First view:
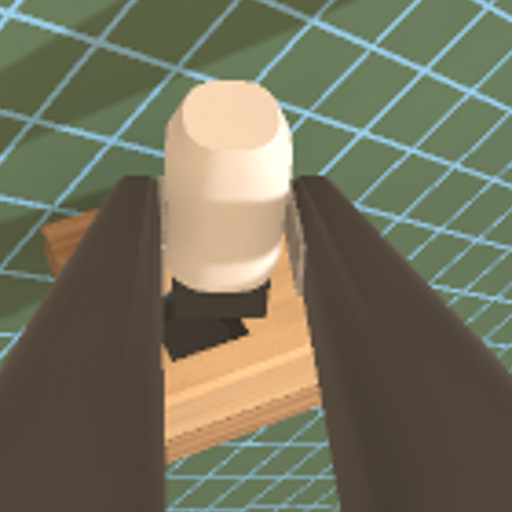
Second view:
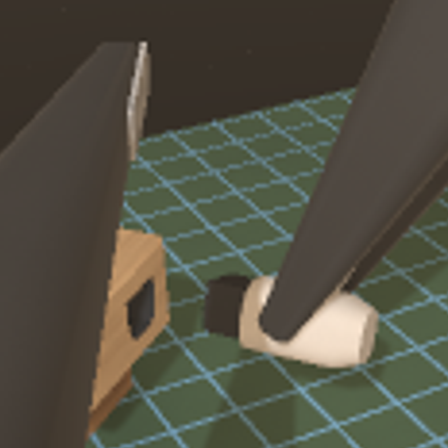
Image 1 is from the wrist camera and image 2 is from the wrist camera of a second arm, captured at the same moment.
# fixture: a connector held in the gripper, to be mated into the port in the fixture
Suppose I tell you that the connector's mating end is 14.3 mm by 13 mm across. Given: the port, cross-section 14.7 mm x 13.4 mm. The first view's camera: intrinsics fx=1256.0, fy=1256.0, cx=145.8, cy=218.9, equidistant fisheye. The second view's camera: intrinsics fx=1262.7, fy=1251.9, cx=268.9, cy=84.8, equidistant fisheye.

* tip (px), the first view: [218, 285]
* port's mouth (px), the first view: [195, 317]
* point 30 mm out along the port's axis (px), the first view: [204, 216]
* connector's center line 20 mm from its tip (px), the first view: [224, 205]
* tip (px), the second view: [215, 302]
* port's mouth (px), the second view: [141, 310]
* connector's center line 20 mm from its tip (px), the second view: [291, 319]
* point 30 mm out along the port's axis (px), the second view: [251, 333]
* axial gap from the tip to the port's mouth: 20.6 mm
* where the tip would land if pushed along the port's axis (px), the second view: [139, 287]
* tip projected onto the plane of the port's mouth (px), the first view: [211, 350]
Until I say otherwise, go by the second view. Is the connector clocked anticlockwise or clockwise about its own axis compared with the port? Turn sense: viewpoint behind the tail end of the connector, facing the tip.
clockwise
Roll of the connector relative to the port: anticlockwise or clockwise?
clockwise
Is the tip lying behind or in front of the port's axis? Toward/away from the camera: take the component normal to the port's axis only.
in front
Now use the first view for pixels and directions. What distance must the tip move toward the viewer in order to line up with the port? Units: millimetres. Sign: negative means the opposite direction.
-6.2
